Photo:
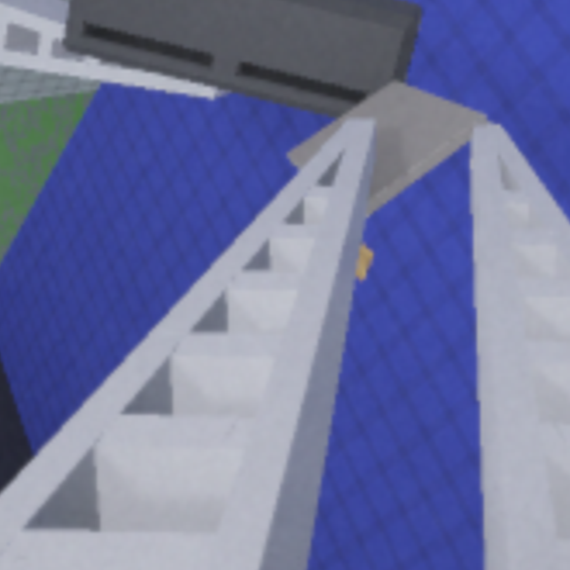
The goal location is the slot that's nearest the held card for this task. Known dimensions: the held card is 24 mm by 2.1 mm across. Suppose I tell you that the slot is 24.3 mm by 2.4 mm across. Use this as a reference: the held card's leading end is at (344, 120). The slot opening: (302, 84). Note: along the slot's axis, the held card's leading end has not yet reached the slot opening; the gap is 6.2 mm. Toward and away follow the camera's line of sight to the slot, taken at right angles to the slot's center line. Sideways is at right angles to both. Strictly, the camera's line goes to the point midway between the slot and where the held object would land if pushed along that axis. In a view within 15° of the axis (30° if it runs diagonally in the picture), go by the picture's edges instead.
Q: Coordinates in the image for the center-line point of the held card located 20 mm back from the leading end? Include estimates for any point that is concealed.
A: (393, 146)

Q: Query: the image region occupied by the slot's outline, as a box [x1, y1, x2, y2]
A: [238, 62, 366, 105]

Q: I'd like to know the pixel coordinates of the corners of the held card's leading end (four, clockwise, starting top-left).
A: (286, 153), (394, 80), (398, 89), (291, 163)

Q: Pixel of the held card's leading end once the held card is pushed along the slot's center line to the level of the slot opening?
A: (349, 110)

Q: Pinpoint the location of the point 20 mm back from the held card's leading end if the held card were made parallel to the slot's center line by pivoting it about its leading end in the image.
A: (325, 160)

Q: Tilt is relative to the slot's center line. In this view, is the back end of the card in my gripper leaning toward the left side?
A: No

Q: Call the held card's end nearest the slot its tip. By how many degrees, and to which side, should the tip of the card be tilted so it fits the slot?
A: 25° to the right

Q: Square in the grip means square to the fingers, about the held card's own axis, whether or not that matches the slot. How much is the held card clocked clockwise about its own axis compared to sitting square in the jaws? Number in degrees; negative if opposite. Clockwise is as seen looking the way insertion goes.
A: -29

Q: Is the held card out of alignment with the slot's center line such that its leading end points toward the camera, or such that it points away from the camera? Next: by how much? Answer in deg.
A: away, 21°

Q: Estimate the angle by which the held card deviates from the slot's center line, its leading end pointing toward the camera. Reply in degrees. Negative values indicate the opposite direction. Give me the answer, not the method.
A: -21

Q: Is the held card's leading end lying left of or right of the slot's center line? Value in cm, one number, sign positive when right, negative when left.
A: +1.01

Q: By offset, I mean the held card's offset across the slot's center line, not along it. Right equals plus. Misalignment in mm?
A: 10.1 mm

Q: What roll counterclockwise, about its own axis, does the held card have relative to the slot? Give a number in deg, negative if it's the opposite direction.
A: +40

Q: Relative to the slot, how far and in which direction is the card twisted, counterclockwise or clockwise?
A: It's twisted 40° counterclockwise.
